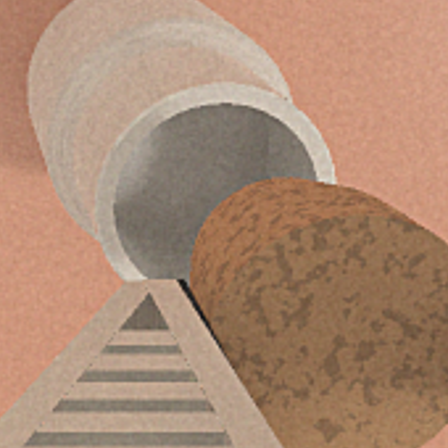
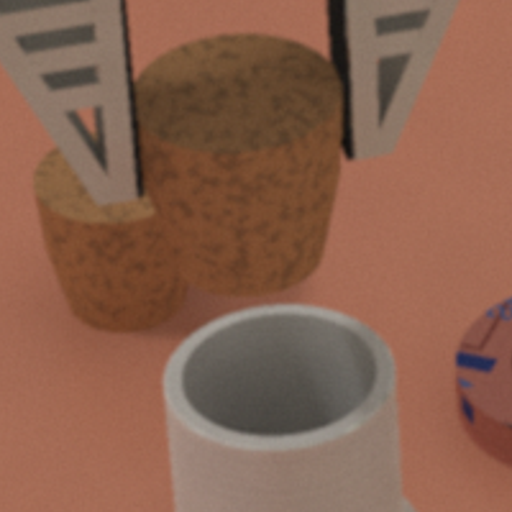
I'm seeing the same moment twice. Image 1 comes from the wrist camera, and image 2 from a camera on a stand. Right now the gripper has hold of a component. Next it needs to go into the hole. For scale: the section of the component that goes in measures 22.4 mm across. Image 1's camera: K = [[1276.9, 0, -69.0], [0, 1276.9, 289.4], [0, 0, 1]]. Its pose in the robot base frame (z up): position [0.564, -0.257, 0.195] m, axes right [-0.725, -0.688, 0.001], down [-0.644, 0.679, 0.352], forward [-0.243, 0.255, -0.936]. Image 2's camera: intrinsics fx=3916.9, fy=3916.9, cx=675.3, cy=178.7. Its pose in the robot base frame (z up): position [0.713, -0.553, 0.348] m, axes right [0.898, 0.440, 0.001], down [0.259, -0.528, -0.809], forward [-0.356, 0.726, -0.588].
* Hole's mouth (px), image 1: (215, 203)
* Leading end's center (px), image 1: (278, 261)
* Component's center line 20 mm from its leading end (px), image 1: (337, 338)
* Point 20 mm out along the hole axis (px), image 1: (258, 262)
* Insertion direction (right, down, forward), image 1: [0.00, -0.35, 0.94]
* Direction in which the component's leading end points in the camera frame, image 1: [0.00, -0.35, 0.94]
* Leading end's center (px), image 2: (248, 251)
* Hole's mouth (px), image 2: (279, 373)
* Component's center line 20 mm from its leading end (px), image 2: (237, 110)
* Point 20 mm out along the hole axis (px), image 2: (269, 238)
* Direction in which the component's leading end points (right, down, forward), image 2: [0.00, 0.81, 0.59]
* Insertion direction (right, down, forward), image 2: [0.00, 0.81, 0.59]
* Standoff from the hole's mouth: 18 mm
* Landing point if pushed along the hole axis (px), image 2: (258, 375)
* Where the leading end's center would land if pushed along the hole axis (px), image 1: (236, 207)
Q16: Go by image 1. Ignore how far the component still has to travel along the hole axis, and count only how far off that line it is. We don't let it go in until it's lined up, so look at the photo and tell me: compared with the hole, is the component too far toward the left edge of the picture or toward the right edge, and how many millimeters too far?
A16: Toward the right edge, 2 mm
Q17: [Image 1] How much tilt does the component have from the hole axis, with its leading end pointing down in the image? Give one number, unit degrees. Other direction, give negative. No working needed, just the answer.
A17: 0
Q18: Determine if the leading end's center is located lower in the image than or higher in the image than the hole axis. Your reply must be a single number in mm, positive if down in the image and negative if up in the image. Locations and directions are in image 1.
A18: 0
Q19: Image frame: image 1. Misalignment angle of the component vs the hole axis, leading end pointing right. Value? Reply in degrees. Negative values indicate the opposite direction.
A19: 0
